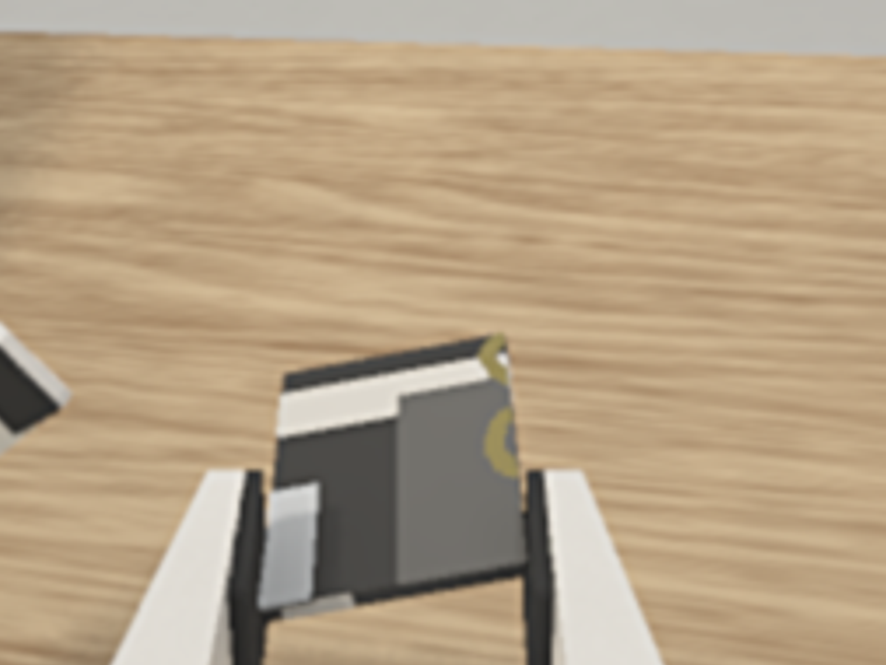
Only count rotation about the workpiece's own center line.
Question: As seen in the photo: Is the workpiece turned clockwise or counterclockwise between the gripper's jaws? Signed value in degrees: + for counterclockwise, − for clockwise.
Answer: +12
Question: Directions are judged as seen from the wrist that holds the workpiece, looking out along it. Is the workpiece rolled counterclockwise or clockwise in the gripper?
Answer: counterclockwise
